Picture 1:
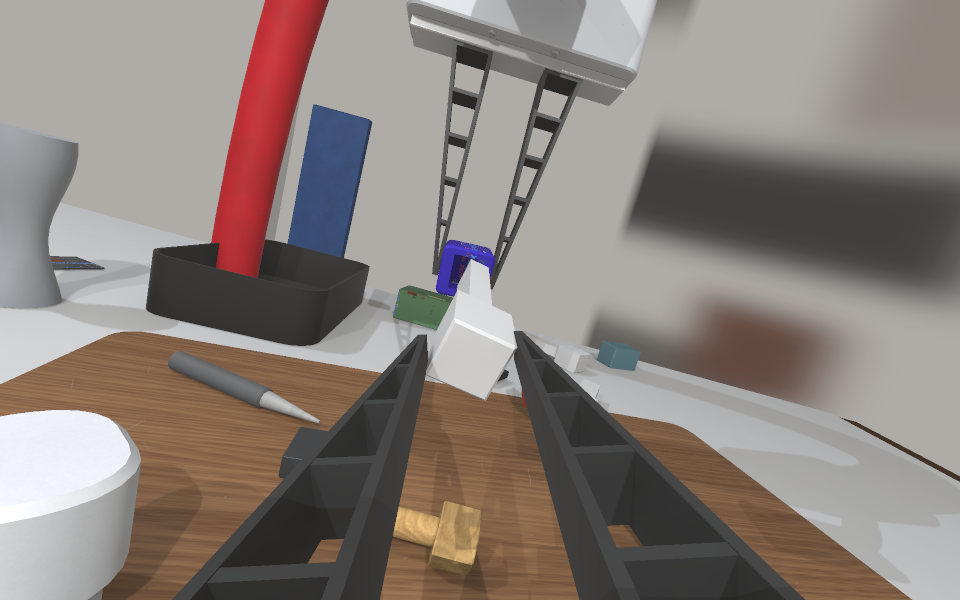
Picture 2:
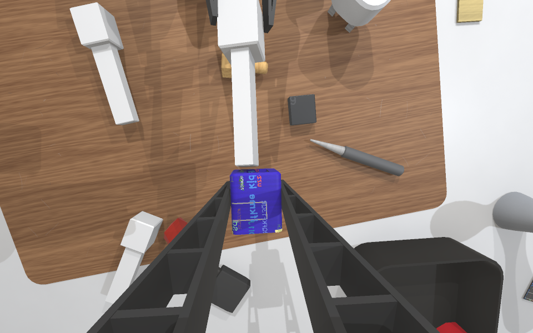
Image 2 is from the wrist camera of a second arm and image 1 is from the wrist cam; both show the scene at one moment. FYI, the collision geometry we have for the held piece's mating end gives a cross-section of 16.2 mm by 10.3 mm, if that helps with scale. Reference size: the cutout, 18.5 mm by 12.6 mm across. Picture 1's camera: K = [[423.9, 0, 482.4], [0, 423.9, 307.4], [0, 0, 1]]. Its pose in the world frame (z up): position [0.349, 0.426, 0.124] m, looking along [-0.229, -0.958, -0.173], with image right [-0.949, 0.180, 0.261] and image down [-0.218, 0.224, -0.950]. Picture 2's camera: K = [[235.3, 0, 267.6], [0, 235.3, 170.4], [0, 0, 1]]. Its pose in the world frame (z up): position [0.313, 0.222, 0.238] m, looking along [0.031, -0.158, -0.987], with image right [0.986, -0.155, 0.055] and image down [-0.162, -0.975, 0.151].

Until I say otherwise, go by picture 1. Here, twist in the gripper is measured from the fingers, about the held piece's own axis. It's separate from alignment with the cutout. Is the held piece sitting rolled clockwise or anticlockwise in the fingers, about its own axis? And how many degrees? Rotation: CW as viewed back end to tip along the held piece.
28° clockwise

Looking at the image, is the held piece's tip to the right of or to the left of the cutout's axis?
right

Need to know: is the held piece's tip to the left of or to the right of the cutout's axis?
right

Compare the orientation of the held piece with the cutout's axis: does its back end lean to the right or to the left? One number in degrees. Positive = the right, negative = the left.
-2

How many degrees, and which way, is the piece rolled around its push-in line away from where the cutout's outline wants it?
14° clockwise.

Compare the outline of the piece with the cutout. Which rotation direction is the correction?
Counterclockwise

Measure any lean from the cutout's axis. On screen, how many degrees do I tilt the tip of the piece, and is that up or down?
7°, down

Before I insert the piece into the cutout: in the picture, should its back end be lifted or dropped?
Lifted

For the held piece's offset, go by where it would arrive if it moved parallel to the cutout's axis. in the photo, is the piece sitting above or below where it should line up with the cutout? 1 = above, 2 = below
2

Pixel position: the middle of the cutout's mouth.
(462, 273)

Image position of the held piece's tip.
(473, 276)

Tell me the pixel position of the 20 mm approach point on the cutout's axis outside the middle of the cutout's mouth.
(462, 280)

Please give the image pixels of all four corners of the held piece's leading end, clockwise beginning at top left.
(471, 260), (487, 267), (474, 291), (459, 284)

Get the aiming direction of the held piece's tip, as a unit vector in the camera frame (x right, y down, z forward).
[-0.01, -0.36, 0.93]

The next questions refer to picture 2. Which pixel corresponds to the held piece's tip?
(247, 166)

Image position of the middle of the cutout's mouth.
(257, 170)

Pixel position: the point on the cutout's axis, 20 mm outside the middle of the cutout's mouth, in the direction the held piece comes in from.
(256, 136)

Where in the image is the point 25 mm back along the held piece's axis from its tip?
(245, 124)

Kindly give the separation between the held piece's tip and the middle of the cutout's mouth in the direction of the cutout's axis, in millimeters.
2.8

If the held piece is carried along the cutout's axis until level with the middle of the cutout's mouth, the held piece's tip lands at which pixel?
(247, 171)

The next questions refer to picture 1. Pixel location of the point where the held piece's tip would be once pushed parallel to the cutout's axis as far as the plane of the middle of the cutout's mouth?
(472, 275)

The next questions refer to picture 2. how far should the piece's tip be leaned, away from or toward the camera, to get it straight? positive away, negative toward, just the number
+7°

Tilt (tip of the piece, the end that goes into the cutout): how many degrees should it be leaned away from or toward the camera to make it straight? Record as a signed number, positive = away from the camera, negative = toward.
7°
